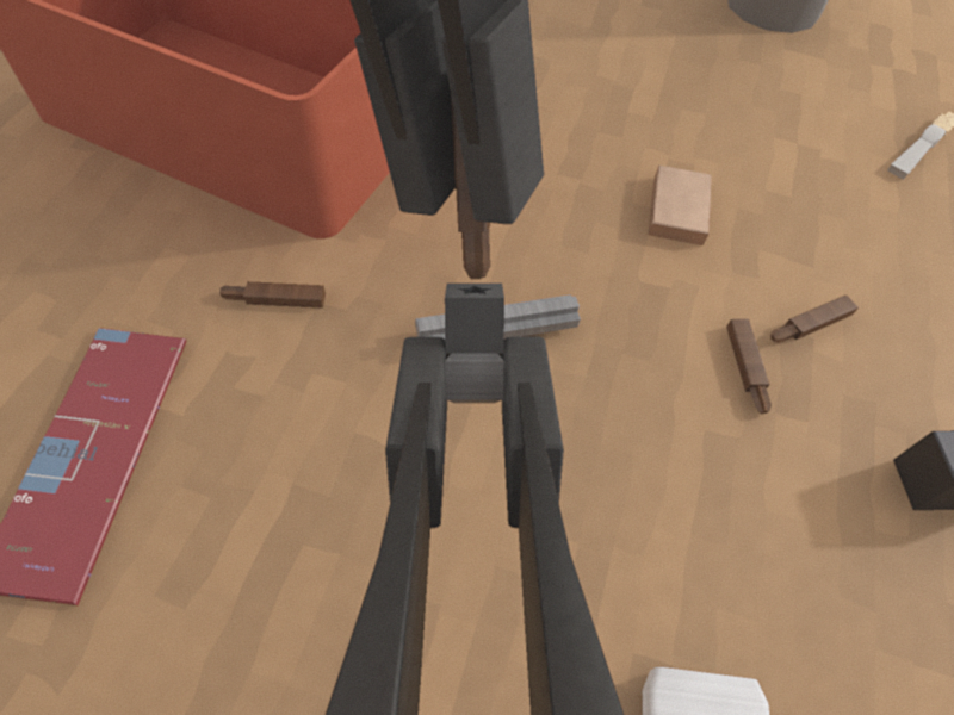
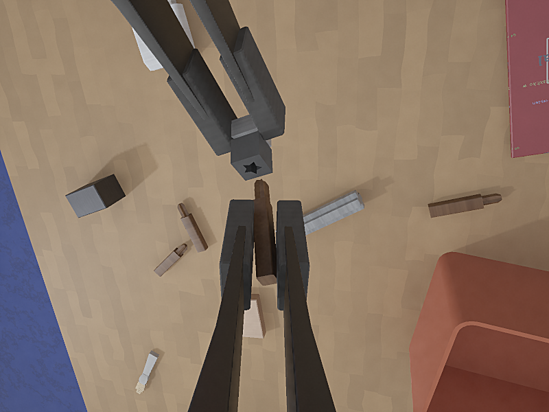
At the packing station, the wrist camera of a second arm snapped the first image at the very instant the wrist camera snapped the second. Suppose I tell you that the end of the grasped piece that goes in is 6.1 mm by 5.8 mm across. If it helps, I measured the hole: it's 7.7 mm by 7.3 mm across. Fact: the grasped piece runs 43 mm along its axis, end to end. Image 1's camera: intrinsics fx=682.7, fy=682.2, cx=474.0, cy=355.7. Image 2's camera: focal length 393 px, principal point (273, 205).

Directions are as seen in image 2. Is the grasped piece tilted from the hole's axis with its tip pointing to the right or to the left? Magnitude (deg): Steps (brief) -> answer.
Tip at (260, 181)
30 mm back along its center line: (265, 247)
If it were straight, that would be at (262, 248)
The difference has a component of 3.4 px to the right
At about 2.75 px/mm, that's 3.4 / 2.75 = 1.2 mm
Its back end leans asin(1.2 / 30) = 2° that way, so its tip points to the left
So: Left, 2 degrees

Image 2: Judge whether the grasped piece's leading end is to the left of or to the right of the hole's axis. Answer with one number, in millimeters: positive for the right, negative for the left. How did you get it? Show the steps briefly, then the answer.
Tip at (260, 181), hole at (252, 168)
Gap along the axis ≈ 0.5 mm
Pushed straight in, it lands at (260, 180)
Its miss has a component of 8.1 px to the right
Scale that way ≈ 2.52 px/mm
Offset = 8.1 / 2.52 = 3.2 mm
So: +3.2

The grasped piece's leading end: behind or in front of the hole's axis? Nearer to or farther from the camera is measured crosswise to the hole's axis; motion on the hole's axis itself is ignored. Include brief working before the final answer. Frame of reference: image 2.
Image 2: tip at (260, 181), hole at (252, 168)
Image 1: tip at (476, 278), hole at (474, 290)
Let g be the gap along the axis, d the offset away from image 2's camera, and s the offset to the right in image 2
s ≈ 3.2 mm
In image 2 it looks 5.4 mm out along the axis: 0.79 g + 0.61 d - 0.01 s = 5.4
In image 1 it looks 2.7 mm out along the axis: 0.97 g + 0.23 d + 0.11 s = 2.7
Solving: g = 0.4 mm, d = 8.3 mm
So: Behind

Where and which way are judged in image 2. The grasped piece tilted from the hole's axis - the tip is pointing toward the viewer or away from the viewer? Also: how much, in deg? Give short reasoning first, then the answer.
If it were straight, the grasped piece would be seen about 54° from end-on
It's seen about 53° from end-on
Its back end leans 54 - 53 = 1° toward the viewer, so its tip points away from the viewer
So: Away, 1 degree
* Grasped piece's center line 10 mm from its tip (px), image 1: (474, 233)
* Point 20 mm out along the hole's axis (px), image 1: (474, 193)
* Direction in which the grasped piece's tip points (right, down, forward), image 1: [0.05, 0.94, 0.35]
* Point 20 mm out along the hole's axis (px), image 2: (252, 212)
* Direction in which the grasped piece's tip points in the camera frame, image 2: [-0.08, -0.83, 0.55]
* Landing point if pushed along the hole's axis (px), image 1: (476, 280)

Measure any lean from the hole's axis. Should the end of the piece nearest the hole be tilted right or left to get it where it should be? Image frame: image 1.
left
